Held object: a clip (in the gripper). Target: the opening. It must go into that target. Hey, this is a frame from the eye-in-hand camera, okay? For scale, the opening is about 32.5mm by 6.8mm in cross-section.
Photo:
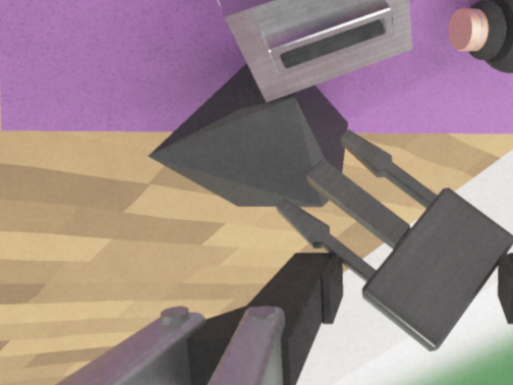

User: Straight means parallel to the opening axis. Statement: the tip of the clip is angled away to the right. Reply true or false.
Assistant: false
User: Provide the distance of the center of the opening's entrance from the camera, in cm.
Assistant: 16.7 cm
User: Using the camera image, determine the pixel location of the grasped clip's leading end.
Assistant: (314, 170)
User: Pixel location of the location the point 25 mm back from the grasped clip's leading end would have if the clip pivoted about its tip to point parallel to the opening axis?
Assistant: (347, 253)
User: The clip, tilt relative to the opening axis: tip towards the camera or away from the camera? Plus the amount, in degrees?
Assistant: 12° towards
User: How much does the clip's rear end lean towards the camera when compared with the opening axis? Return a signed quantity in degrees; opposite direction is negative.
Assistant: -12
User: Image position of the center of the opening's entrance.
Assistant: (334, 43)
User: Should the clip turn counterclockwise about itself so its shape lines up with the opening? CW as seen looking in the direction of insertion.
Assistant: yes
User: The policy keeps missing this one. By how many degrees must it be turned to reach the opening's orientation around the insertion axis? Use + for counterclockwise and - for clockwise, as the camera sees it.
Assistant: 3°
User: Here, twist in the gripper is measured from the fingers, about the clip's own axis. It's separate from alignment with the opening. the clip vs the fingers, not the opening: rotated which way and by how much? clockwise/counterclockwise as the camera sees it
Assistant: clockwise, 10°
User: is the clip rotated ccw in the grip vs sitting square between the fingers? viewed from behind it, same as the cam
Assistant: no
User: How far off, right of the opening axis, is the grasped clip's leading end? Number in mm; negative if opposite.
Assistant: -19.1
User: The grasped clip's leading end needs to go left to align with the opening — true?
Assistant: no
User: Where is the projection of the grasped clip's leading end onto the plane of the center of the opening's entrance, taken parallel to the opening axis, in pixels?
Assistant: (273, 67)
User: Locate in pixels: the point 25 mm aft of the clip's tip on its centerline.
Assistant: (389, 227)
